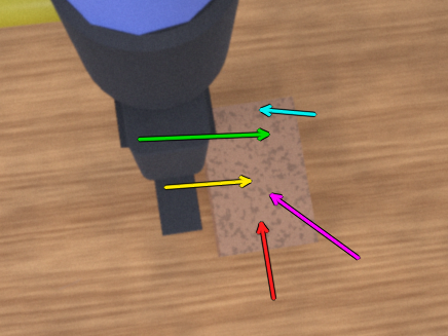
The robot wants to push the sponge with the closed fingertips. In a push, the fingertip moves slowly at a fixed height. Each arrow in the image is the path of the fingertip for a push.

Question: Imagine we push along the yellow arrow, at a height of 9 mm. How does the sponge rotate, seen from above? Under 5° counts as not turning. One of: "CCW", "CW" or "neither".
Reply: neither
